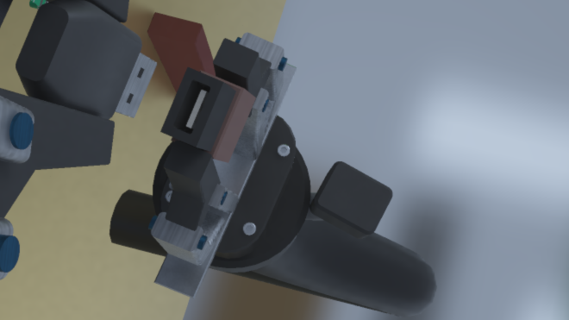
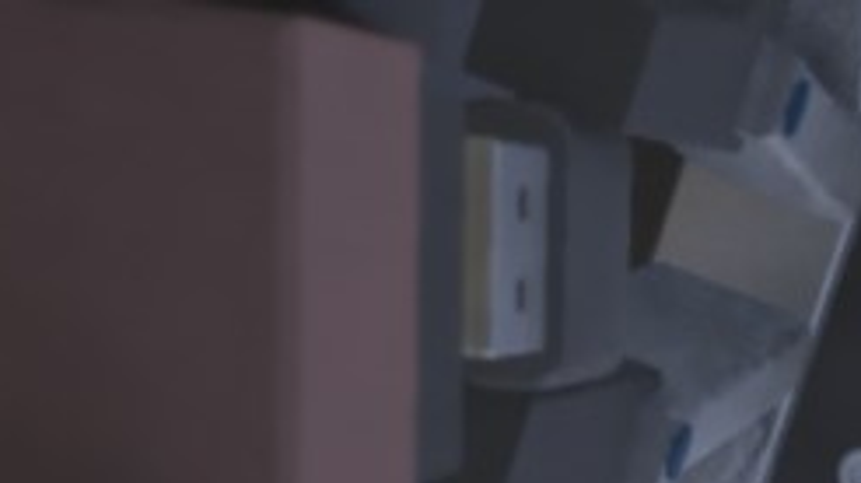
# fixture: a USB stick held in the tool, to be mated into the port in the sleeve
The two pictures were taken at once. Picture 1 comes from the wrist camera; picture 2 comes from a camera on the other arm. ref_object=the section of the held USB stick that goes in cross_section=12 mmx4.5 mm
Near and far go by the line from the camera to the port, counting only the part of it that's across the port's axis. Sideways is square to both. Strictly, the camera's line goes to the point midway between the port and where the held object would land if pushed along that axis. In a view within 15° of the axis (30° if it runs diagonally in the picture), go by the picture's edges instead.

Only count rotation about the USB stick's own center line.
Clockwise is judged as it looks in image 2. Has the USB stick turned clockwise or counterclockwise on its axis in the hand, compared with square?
counterclockwise
